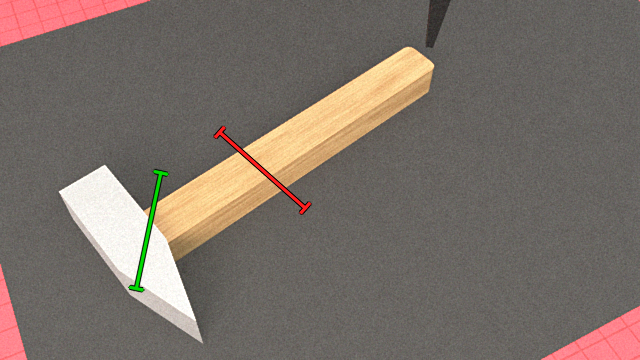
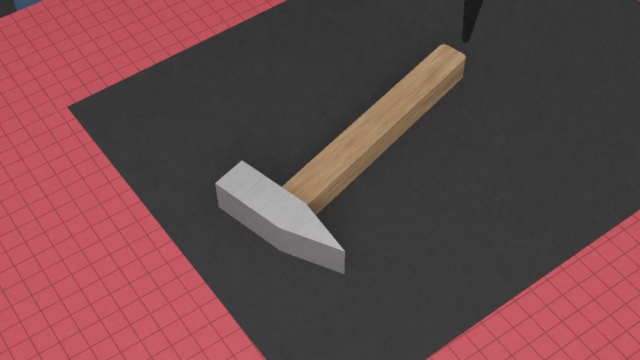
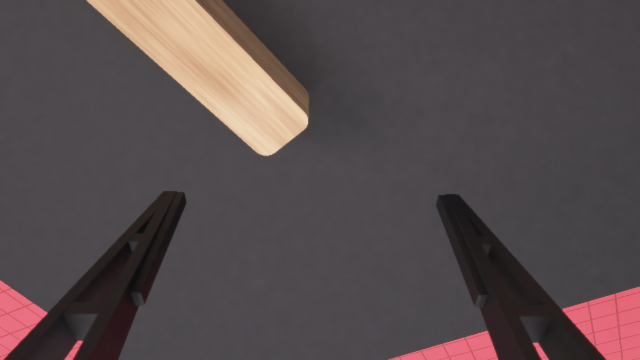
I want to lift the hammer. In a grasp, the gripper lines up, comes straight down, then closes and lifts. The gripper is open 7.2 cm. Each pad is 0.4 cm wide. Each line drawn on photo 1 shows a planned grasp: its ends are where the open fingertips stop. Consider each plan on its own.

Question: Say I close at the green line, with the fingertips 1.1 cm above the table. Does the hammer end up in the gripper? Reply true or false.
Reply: false

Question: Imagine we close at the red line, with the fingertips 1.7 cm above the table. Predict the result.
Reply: It swings in the fingers, since they grip too far from its center of mass.
